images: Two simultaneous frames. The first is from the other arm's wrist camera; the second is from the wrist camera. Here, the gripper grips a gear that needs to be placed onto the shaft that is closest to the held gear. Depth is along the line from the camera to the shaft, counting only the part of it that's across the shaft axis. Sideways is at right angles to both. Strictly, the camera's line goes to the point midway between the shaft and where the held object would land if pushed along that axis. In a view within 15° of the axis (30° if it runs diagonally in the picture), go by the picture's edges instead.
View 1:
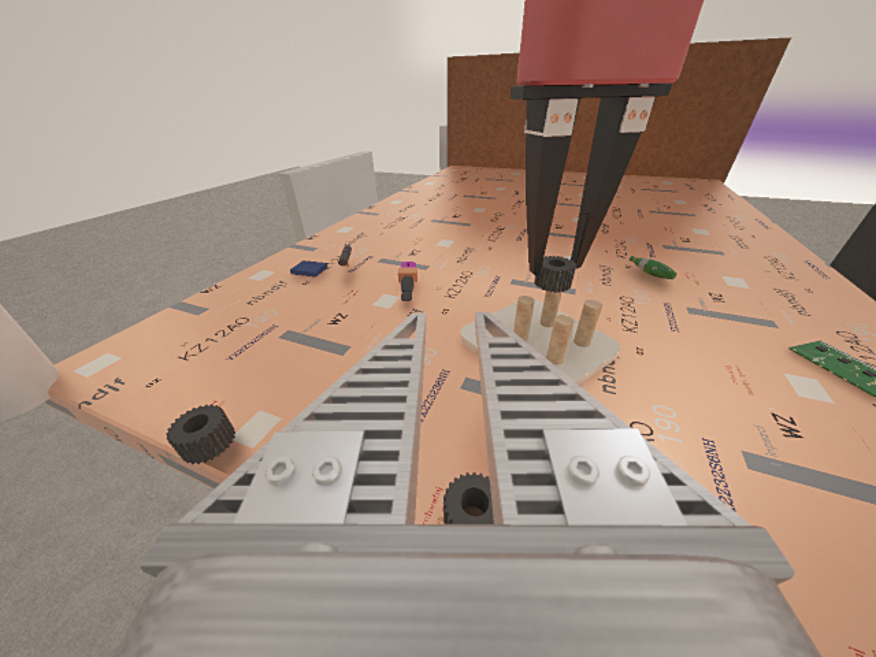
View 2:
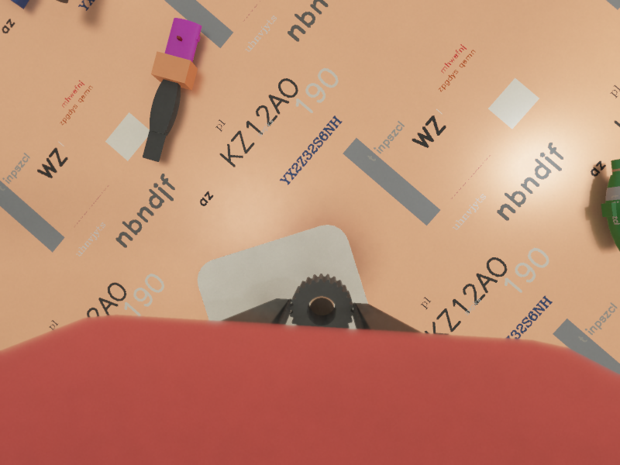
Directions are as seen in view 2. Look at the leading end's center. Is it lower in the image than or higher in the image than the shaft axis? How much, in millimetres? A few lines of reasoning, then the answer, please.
Leading end at [322, 302], shaft at [321, 310]
Gap along the axis ≈ 0.2 mm
Pushed straight on, it lands at [322, 302]
Its miss has a component of 7.9 px toward the top of the picture
Scale that way ≈ 2.07 px/mm
Offset = 7.9 / 2.07 = 3.8 mm
Final answer: 3.8 mm higher
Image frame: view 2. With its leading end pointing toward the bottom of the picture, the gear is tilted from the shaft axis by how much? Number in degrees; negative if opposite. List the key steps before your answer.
Leading end at [322, 302]
10 mm back along its center line: [321, 307]
If it were straight, that would be at [321, 307]
The difference has a component of 0.0 px toward the top of the picture
At about 2.2 px/mm, that's 0.0 / 2.2 = 0.0 mm
Its back end leans asin(0.0 / 10) = 0° that way
Final answer: 0
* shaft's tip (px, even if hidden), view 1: [555, 286]
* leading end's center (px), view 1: [552, 284]
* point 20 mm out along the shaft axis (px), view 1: [560, 262]
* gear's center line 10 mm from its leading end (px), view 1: [554, 272]
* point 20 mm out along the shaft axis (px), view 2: [321, 321]
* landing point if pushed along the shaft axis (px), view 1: [552, 284]
